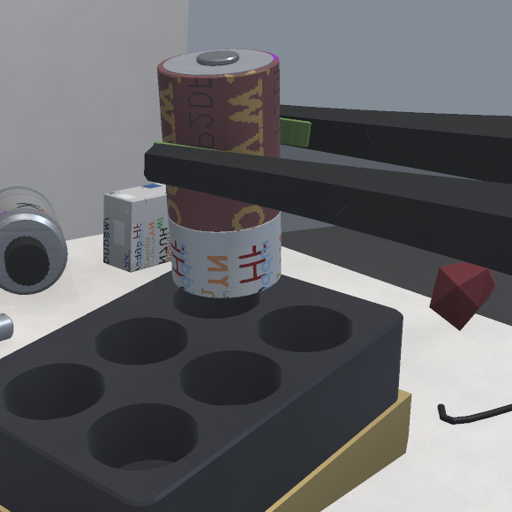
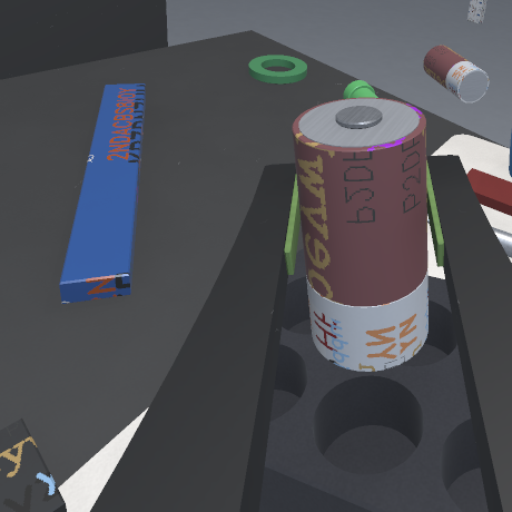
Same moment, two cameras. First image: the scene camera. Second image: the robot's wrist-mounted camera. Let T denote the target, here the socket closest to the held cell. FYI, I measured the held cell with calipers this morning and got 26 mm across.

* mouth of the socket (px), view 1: (230, 376)
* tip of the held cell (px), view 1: (226, 274)
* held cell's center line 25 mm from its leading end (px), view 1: (222, 174)
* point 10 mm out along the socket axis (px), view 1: (228, 342)
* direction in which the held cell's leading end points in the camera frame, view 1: [0.07, 0.87, 0.49]
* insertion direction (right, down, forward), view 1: [0.07, 0.87, 0.49]
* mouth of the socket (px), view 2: (368, 420)
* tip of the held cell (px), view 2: (370, 326)
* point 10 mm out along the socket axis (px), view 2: (366, 388)
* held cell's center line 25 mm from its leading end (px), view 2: (364, 230)
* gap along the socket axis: 27.8 mm
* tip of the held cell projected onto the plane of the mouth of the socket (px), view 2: (375, 419)
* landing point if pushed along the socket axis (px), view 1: (230, 373)
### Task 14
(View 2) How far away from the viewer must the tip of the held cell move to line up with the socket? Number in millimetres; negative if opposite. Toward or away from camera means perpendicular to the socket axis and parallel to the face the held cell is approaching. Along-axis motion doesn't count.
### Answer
-0.3
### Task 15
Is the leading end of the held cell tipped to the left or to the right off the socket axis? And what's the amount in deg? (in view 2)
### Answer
0°
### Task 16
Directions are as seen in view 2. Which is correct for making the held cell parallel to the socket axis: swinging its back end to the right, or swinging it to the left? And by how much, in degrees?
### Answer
0°
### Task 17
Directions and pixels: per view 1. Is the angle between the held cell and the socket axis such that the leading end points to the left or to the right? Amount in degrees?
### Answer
0°
